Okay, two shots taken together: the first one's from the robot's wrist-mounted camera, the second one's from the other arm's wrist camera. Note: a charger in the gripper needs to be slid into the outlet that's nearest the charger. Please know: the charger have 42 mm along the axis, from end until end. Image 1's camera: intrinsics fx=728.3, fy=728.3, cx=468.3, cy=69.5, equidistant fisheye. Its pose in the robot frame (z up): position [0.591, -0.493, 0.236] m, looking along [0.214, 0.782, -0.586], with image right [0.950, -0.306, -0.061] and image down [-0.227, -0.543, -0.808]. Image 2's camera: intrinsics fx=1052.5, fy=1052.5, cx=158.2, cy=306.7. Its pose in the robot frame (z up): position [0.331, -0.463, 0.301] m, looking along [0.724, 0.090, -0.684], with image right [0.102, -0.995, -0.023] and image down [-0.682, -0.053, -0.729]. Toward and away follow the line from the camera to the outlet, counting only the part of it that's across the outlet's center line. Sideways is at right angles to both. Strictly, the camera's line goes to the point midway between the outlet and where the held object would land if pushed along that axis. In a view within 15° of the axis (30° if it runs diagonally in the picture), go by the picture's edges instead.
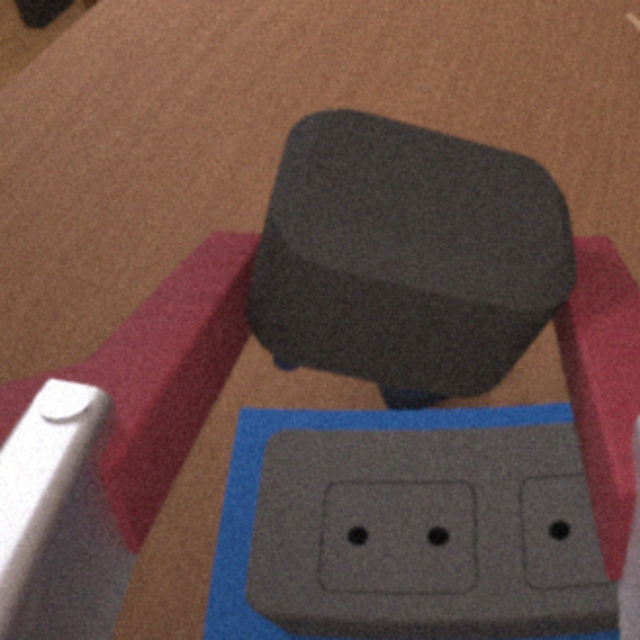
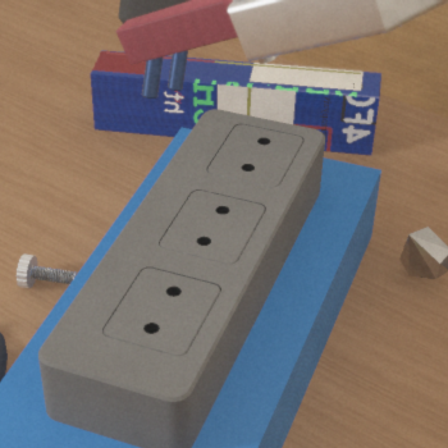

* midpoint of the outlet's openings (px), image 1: (397, 536)
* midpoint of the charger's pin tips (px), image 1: (349, 374)
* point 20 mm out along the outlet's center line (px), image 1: (384, 509)
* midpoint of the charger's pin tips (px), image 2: (162, 93)
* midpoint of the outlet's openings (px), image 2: (162, 309)
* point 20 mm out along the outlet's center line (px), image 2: (161, 263)
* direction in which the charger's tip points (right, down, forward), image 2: [-0.14, 0.92, 0.37]
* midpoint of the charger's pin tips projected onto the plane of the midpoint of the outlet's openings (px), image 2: (167, 301)
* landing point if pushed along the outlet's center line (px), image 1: (415, 536)
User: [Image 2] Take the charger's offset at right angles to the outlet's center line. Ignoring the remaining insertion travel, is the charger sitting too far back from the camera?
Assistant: Yes.
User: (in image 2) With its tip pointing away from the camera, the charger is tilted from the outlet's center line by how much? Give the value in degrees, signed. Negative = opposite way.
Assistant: -21
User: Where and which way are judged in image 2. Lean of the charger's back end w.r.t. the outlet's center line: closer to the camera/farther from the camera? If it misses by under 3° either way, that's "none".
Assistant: farther
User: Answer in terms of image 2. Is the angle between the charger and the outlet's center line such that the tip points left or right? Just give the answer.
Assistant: left
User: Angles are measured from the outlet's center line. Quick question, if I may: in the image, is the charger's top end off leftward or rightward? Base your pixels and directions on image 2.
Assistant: It is off 10° rightward.
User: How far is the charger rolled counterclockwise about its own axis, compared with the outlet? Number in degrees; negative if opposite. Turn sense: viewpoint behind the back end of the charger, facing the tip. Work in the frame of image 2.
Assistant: -1
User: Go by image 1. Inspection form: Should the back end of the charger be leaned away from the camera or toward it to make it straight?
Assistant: The back end should be leaned 11° away from the camera.
